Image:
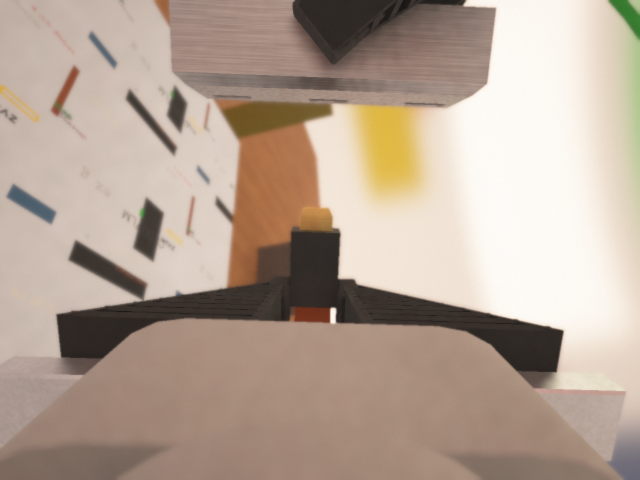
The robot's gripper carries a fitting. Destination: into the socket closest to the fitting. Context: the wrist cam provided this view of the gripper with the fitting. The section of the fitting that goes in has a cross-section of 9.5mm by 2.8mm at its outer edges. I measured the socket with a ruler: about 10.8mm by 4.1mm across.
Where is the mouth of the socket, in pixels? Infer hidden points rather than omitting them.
[328, 101]

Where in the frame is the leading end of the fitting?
[316, 207]

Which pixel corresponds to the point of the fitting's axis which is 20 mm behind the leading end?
[314, 274]

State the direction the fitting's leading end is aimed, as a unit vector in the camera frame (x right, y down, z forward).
[0.04, -0.98, -0.21]

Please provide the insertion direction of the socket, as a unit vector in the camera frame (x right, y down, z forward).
[0.04, -0.98, -0.19]

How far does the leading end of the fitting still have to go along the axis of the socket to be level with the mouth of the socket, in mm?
29.6 mm

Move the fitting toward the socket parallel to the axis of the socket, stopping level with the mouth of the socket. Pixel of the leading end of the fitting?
[320, 98]

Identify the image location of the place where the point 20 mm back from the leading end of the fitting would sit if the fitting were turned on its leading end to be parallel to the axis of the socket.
[314, 275]

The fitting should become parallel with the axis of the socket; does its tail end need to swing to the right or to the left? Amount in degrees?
0.2 degrees right

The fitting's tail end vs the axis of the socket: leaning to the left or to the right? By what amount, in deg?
0.2 degrees left

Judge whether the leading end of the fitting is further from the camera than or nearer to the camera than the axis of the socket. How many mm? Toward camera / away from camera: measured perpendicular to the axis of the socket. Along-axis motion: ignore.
3.2 mm nearer

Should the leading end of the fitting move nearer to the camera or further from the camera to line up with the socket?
further
